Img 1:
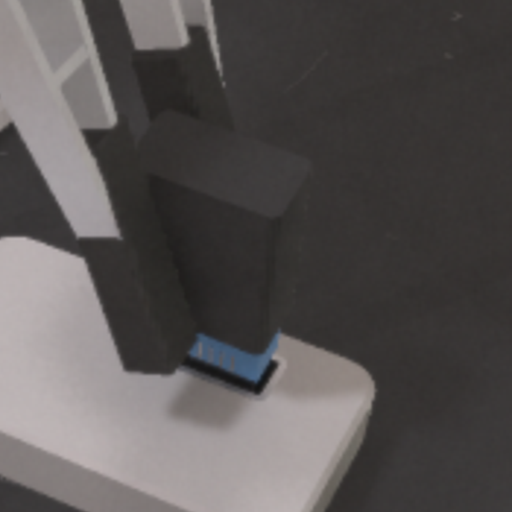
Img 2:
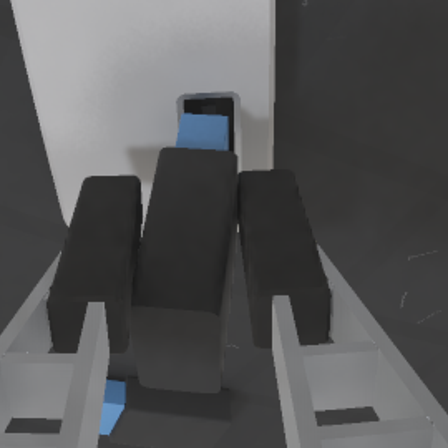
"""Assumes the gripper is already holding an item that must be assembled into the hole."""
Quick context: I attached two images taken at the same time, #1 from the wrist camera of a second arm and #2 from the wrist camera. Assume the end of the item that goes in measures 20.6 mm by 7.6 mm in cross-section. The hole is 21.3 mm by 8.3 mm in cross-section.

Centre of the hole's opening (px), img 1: (206, 354)
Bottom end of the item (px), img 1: (205, 339)
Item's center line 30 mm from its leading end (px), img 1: (215, 204)
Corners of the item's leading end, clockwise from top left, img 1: (155, 298), (278, 347), (256, 383), (133, 332)
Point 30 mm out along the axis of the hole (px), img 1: (229, 203)
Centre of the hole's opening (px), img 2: (210, 144)
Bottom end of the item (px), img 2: (206, 158)
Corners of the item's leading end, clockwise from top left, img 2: (181, 112), (228, 115), (228, 200), (186, 197)
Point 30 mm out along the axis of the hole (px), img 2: (218, 285)
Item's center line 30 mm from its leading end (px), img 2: (183, 305)
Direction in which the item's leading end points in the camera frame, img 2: [0.12, -0.64, 0.76]
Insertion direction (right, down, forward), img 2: [-0.02, -0.63, 0.77]
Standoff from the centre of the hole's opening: 0.4 cm
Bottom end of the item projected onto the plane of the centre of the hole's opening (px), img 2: (205, 143)
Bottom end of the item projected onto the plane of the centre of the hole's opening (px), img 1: (202, 357)
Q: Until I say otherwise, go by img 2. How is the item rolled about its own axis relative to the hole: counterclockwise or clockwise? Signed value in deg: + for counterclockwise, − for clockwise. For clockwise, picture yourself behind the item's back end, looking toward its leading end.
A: -1
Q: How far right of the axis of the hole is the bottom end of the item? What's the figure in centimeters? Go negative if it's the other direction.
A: -0.1
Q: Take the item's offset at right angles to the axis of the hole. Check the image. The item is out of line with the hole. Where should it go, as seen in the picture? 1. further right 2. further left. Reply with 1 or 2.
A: 1
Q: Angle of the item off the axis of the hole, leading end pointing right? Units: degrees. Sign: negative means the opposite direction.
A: 8
